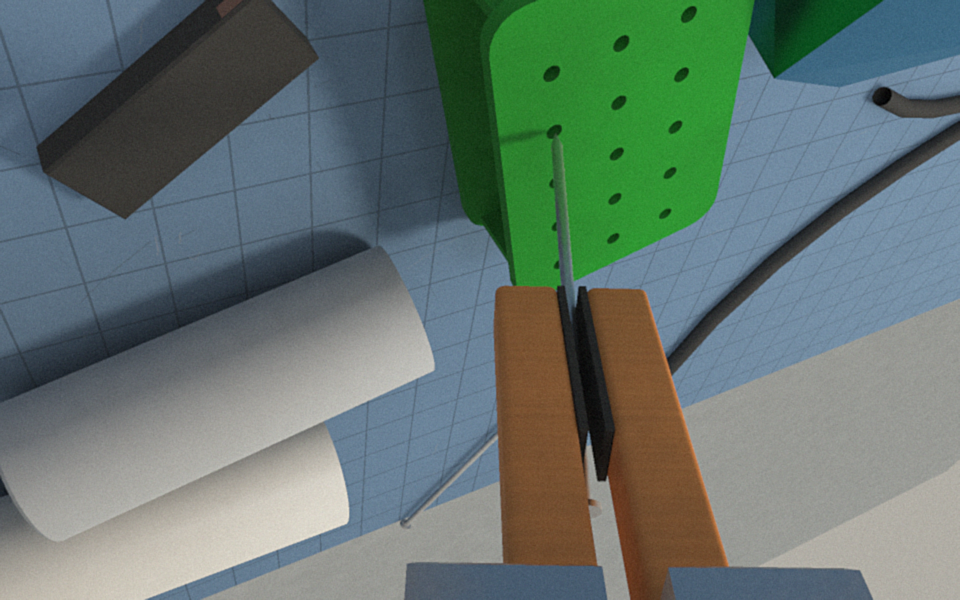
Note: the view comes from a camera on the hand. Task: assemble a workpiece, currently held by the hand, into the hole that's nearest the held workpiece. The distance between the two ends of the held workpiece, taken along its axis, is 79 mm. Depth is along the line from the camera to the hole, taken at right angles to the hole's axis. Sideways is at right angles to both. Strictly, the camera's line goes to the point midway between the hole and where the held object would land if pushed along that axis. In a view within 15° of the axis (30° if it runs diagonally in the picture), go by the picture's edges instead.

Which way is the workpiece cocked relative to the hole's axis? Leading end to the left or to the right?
Right

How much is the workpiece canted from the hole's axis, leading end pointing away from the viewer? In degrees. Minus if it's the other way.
15

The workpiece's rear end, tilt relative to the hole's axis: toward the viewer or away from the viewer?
Toward

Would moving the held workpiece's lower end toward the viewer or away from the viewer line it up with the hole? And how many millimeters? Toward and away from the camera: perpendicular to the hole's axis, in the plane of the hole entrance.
0.6 mm away

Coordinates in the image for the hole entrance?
[554, 131]

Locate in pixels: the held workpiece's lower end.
[555, 134]

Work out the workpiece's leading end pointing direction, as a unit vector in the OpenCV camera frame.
[0.00, -0.80, 0.60]

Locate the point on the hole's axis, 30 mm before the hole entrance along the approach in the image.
[636, 233]

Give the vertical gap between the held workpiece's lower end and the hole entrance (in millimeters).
1.2

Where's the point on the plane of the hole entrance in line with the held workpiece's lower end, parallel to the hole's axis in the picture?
[552, 130]

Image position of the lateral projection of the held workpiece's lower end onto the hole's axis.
[557, 135]

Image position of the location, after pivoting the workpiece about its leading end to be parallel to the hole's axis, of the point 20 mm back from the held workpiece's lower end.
[608, 200]

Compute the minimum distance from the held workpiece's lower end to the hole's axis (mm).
0.6
